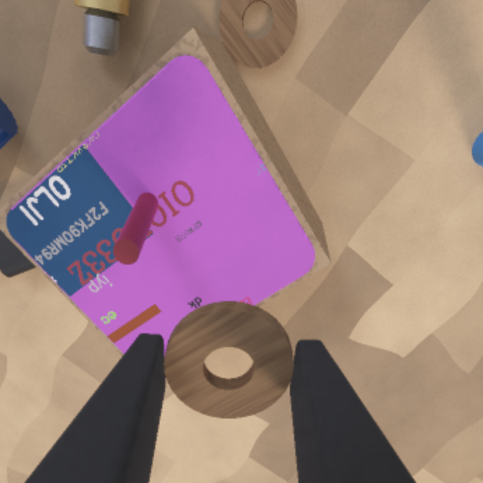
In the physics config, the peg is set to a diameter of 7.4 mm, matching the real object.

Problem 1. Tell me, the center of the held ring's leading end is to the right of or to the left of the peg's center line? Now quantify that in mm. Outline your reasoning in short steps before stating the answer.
Leading end at (228, 357), peg at (126, 252)
Gap along the axis ≈ 33.7 mm
Pushed straight on, it lands at (231, 294)
Its miss has a component of 111.7 px to the right
Scale that way ≈ 3.5 px/mm
Offset = 111.7 / 3.5 = 31.9 mm
Answer: right, 31.9 mm
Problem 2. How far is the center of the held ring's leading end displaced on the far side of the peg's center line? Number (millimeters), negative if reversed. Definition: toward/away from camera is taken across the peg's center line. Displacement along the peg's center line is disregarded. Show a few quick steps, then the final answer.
Leading end at (228, 357), peg at (126, 252)
Gap along the axis ≈ 33.7 mm
Pushed straight on, it lands at (231, 294)
Its miss has a component of 14.9 px further from the camera
Scale that way ≈ 3.27 px/mm
Offset = 14.9 / 3.27 = 4.6 mm
Answer: 4.6
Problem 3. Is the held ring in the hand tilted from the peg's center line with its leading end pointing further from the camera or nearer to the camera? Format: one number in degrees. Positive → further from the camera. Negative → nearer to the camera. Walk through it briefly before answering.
If it were straight, the held ring would be seen about 33° from end-on
It's seen about 33° from end-on
Its rear end leans 33 - 33 = 0°
Answer: 0
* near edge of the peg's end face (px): (127, 239)
